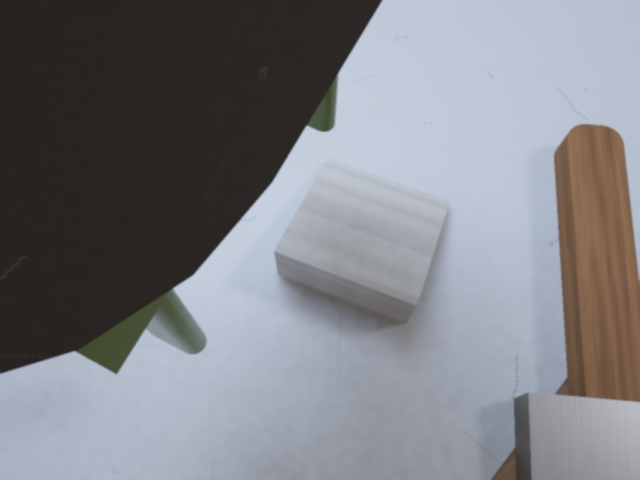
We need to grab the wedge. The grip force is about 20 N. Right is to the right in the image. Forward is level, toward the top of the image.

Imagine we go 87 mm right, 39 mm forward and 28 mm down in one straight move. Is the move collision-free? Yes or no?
Yes
